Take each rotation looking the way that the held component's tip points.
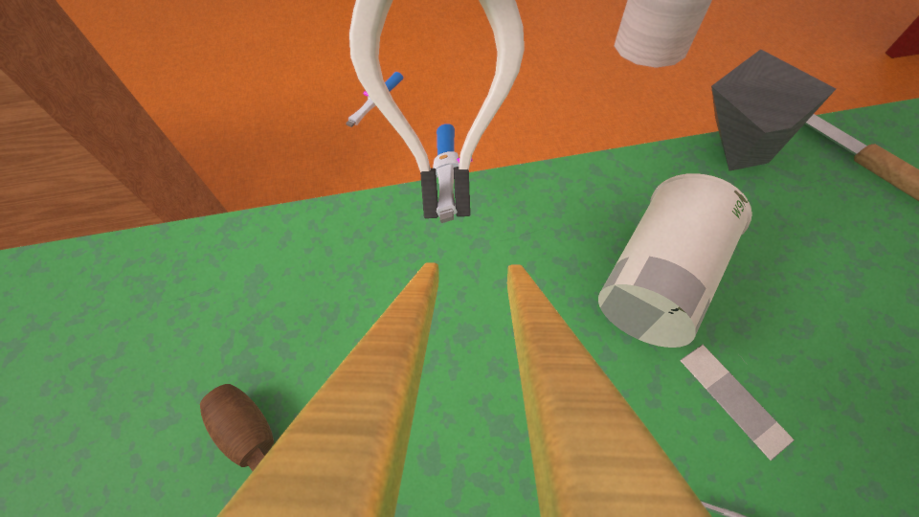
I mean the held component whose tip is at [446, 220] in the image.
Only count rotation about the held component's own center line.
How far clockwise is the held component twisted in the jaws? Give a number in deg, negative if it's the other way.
18.0
